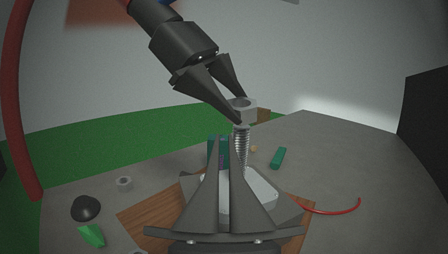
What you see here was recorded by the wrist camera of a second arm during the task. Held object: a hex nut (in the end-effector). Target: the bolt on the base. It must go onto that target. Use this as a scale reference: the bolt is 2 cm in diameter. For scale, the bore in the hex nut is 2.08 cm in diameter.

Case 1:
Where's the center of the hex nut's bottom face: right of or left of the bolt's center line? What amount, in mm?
left, 1 mm
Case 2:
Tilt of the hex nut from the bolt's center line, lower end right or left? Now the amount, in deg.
right, 5°
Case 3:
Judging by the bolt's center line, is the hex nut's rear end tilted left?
yes
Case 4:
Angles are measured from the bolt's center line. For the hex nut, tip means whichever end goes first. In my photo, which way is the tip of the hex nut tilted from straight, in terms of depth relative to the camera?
Away from the camera
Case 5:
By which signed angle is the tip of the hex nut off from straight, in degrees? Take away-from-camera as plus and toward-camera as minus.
+16°
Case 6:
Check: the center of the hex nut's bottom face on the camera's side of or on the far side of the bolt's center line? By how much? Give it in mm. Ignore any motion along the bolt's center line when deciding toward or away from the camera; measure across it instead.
Can't tell exactly from this view: probably between 11 mm to the camera's side and 5 mm to the far side. A closer look or another angle would help.
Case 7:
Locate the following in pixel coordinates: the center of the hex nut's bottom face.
(241, 117)
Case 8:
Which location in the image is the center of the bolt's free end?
(241, 125)
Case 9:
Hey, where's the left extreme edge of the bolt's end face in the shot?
(233, 124)
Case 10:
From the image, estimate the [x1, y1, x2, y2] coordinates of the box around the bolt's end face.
[233, 123, 249, 127]
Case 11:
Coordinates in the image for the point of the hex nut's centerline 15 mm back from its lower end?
(241, 104)
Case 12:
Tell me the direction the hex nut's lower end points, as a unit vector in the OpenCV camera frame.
[0.07, 0.84, 0.54]
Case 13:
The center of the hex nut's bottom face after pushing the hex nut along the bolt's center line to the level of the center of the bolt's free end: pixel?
(241, 125)
